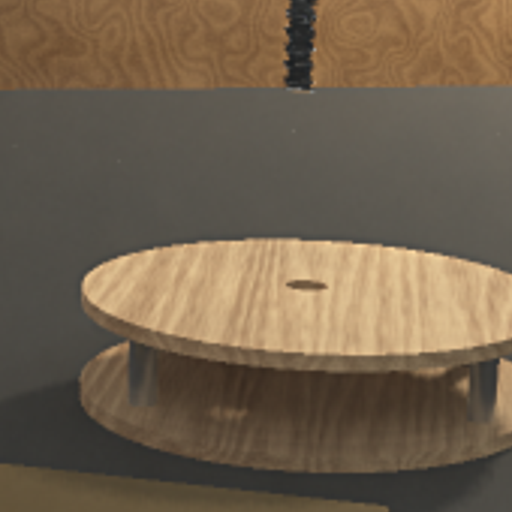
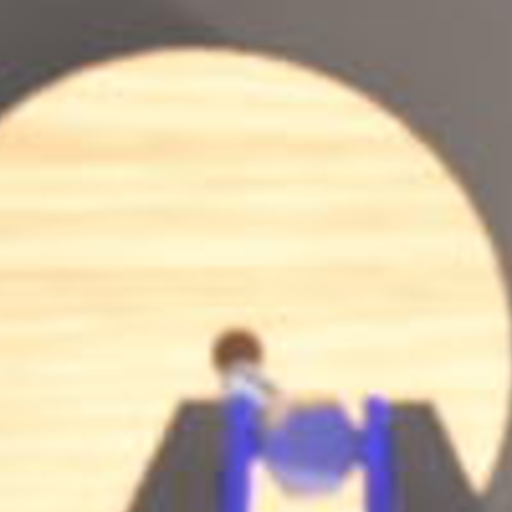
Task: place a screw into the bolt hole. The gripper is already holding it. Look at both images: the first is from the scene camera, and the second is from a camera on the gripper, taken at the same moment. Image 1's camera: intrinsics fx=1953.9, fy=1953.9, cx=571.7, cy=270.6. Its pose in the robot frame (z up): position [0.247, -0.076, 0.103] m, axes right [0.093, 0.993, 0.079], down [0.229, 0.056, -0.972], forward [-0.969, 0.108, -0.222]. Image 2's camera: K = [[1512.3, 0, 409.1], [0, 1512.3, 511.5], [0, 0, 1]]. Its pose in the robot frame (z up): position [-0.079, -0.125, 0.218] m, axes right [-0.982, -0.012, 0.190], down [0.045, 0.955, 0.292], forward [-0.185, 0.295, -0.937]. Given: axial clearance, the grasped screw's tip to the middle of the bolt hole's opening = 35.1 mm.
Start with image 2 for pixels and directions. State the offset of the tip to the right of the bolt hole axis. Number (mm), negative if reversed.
-2

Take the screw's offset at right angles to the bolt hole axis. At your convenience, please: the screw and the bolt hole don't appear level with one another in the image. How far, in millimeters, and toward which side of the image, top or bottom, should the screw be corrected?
Toward the bottom, 3 mm

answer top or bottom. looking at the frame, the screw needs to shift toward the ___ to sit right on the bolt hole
bottom

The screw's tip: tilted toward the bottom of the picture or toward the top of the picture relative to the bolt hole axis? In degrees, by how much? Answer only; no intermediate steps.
down, 1°

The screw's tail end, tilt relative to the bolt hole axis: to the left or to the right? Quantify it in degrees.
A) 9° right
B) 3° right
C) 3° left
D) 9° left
A

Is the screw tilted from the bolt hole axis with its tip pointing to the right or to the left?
left
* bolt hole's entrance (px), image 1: [306, 285]
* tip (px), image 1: [298, 91]
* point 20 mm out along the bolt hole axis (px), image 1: [312, 175]
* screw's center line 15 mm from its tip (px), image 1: [301, 4]
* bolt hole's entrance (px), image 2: [237, 355]
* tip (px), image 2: [242, 390]
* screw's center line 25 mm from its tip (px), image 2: [304, 442]
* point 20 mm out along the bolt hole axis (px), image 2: [251, 387]
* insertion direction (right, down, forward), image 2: [-0.19, -0.29, 0.94]
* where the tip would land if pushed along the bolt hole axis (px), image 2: [219, 332]
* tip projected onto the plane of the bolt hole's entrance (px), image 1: [288, 287]
